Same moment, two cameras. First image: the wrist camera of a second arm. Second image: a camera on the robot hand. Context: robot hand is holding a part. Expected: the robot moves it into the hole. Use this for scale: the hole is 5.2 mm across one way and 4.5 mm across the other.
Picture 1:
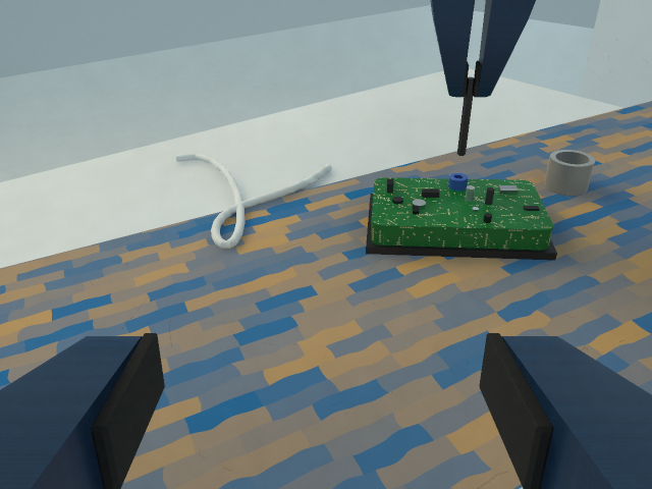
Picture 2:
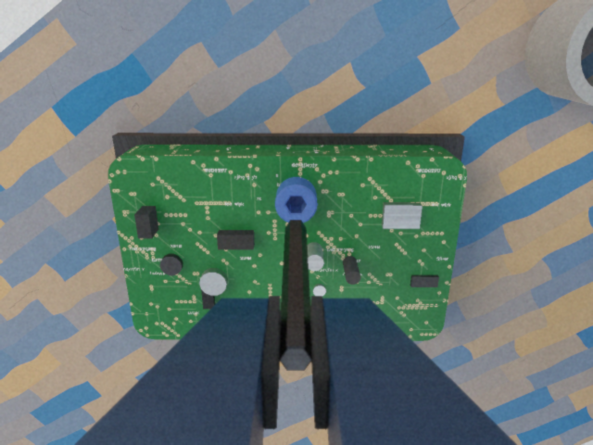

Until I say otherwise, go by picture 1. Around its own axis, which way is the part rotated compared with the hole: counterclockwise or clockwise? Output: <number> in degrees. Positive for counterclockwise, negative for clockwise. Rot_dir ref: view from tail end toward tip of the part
0

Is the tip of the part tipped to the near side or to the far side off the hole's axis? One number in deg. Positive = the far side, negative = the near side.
0

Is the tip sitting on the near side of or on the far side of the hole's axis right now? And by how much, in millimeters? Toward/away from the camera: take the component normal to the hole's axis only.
0.0 mm

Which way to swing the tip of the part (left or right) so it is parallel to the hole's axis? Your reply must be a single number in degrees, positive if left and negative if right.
-1

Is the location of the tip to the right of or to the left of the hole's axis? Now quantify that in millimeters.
0.0 mm
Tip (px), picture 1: [461, 154]
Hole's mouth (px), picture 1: [458, 176]
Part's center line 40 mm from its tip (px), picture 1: [470, 80]
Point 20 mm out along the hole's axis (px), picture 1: [462, 142]
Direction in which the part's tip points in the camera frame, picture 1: [0.03, 0.84, 0.55]
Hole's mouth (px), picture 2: [296, 205]
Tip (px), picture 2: [295, 227]
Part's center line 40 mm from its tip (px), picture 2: [295, 353]
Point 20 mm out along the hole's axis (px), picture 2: [295, 241]
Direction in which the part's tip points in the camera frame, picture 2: [0.00, -0.39, 0.92]
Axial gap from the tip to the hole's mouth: 13.2 mm
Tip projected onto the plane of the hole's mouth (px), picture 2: [296, 205]
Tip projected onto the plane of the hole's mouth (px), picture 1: [458, 176]
